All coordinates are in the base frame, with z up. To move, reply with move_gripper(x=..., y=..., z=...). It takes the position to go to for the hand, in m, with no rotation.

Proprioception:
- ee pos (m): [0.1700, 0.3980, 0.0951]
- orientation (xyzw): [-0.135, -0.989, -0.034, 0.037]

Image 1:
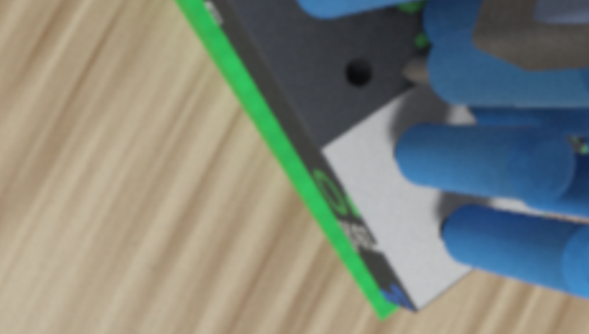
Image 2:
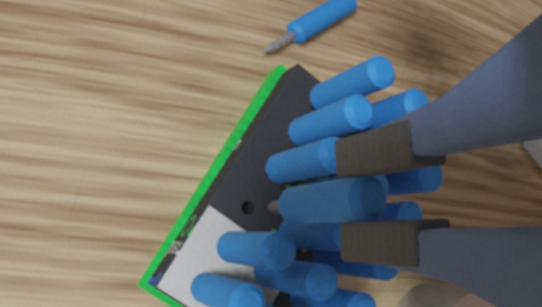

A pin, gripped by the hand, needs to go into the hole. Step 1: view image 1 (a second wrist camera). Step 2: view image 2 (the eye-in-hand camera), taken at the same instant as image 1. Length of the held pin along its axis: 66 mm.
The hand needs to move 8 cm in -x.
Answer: move_gripper(x=0.0900, y=0.3980, z=0.0951)
